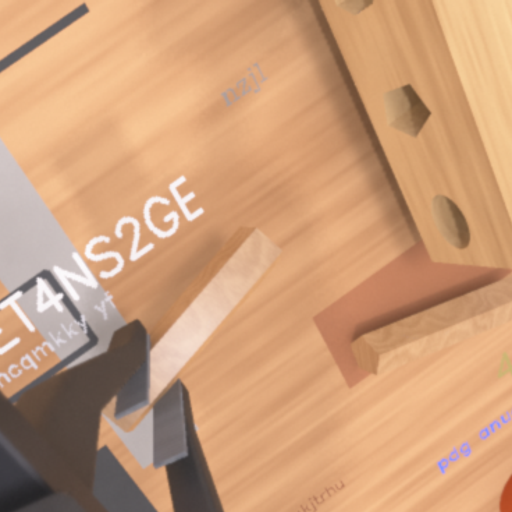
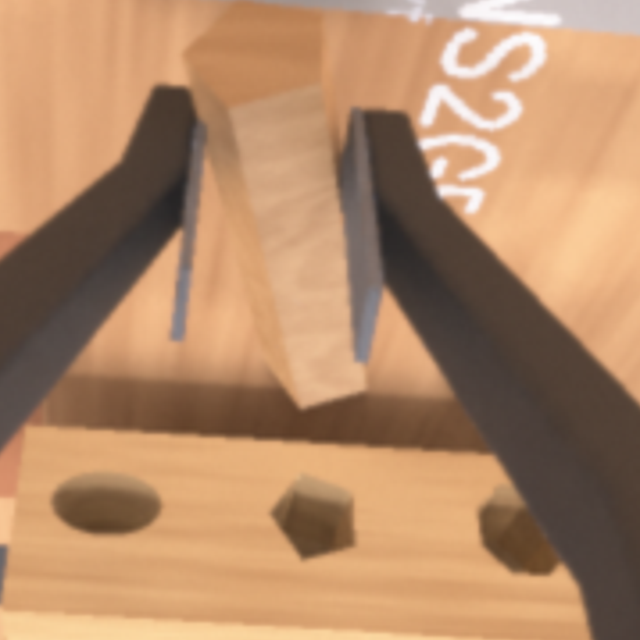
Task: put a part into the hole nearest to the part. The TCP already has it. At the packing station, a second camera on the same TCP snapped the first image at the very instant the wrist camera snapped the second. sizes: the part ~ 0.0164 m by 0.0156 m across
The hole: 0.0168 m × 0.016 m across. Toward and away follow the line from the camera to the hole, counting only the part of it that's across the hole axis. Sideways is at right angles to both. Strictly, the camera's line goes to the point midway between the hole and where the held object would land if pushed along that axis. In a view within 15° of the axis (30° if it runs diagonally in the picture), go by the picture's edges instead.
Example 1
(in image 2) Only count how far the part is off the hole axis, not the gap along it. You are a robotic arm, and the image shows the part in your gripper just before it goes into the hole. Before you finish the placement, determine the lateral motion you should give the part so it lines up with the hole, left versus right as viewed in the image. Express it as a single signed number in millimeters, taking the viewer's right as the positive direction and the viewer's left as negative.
+8 mm
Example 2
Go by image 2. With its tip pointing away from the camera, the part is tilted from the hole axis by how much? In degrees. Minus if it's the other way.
5.0
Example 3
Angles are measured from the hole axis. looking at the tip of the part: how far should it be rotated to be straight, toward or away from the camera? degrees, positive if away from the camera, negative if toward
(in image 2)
-5.0°
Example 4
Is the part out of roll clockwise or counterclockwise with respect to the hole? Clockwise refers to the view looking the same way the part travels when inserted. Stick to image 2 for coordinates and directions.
Clockwise
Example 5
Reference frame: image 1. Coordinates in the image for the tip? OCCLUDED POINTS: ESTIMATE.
(262, 242)
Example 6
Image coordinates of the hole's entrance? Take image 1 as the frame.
(404, 111)
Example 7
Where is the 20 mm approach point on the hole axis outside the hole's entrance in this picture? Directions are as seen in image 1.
(351, 150)
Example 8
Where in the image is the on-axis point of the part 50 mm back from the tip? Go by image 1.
(155, 367)
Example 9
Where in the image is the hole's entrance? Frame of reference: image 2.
(316, 516)
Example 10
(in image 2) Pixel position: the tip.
(319, 358)
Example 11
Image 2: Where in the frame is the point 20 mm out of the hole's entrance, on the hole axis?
(332, 471)
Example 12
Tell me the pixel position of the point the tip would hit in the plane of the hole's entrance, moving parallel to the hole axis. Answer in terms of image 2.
(276, 504)
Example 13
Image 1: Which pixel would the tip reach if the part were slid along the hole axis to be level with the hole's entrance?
(409, 134)
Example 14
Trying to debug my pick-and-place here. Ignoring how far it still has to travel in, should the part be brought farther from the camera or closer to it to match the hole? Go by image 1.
Closer
